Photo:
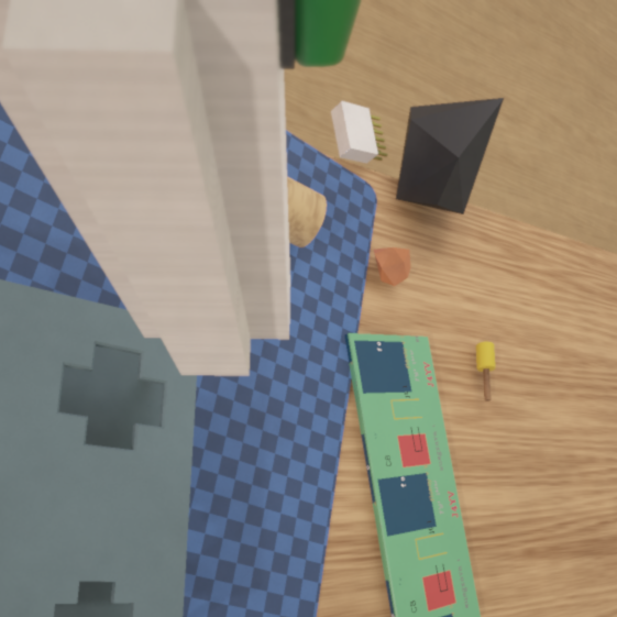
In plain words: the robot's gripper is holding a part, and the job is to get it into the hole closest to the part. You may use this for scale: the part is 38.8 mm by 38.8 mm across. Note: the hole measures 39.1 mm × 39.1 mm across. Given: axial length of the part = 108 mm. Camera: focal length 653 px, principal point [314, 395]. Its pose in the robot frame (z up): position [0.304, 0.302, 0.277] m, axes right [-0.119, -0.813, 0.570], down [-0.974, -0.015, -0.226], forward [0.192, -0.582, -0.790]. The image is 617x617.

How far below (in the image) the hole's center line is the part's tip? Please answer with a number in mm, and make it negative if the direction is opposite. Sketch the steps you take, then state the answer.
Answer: Leading end at [218, 307], hole at [115, 396]
Gap along the axis ≈ 89.5 mm
Pushed straight in, it lands at [112, 385]
Its miss has a component of 10.1 px toward the top of the picture
Scale that way ≈ 2.53 px/mm
Offset = 10.1 / 2.53 = 4.0 mm
=> -4.0
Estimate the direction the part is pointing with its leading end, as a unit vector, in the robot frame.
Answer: [-0.09, -0.54, -0.83]
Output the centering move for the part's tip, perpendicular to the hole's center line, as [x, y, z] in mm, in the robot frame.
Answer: [-4.2, -0.9, 0.0]
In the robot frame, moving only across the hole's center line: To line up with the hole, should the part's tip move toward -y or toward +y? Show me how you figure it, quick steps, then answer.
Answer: Move to the right ≈ 1.5 mm, along [-0.15, -0.99, 0.00]
Move toward the bottom of the picture ≈ 4.0 mm, along [-0.99, 0.15, 0.00]
y: 1.5 × -0.99 + 4.0 × 0.15 = -0.9 mm
=> -y
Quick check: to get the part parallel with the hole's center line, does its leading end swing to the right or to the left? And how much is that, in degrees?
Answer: 33° left
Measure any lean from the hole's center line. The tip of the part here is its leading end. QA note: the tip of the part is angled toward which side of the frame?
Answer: Right
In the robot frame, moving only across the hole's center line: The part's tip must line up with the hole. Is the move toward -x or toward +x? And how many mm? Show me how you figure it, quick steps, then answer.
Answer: Move to the right ≈ 1.5 mm, along [-0.15, -0.99, 0.00]
Move toward the bottom of the picture ≈ 4.0 mm, along [-0.99, 0.15, 0.00]
x: 1.5 × -0.15 + 4.0 × -0.99 = -4.2 mm
=> 4.2 mm -x
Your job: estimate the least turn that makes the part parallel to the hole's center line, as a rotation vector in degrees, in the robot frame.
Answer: [33, -6, 0]
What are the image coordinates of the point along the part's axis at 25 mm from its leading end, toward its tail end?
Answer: [205, 263]
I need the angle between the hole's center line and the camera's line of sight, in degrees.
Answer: 23
